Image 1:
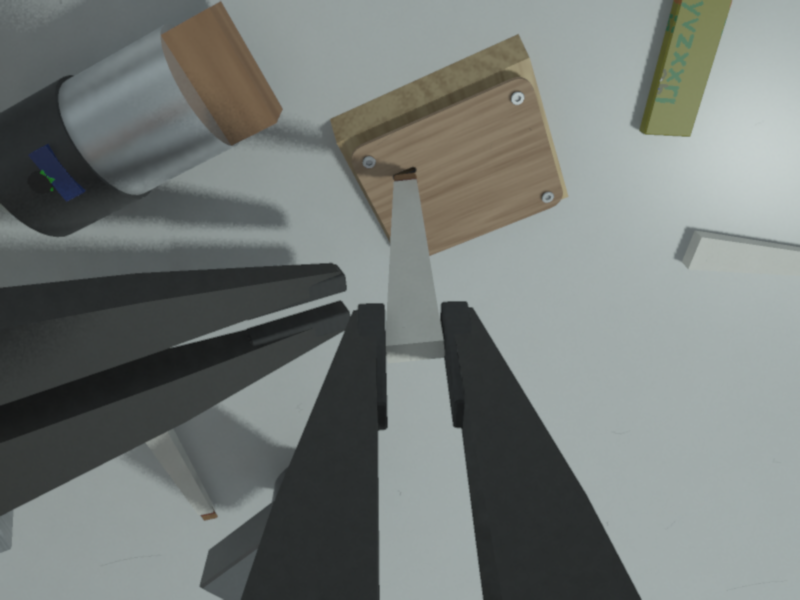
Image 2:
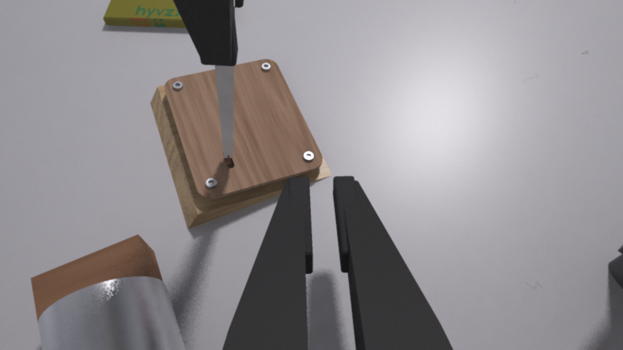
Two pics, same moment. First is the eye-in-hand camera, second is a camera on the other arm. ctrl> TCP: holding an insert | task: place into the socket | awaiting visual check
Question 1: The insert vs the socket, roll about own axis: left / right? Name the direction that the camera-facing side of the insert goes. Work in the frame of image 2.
left
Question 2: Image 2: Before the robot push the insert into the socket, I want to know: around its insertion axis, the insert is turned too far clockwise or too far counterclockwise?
Too far clockwise
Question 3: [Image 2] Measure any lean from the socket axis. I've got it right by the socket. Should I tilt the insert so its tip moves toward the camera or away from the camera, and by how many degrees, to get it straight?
Tip toward the camera, 4°
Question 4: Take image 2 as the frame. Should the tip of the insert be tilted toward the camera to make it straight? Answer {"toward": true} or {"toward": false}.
{"toward": true}
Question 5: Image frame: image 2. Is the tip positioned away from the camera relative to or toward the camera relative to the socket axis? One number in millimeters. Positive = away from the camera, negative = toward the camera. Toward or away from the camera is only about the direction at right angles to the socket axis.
0
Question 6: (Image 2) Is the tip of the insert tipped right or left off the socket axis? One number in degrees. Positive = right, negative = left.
-1
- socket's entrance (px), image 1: (404, 173)
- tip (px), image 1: (405, 176)
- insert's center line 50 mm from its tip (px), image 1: (410, 273)
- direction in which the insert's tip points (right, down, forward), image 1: [-0.02, -0.66, 0.75]
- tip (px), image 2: (228, 156)
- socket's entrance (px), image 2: (228, 159)
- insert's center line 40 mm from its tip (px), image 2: (225, 89)
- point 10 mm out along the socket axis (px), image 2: (227, 143)
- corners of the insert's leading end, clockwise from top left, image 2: (226, 148), (230, 148), (231, 165), (226, 165)
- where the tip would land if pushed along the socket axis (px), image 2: (228, 159)
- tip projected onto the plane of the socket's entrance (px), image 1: (404, 173)
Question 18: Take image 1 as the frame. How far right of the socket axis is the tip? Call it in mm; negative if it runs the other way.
0
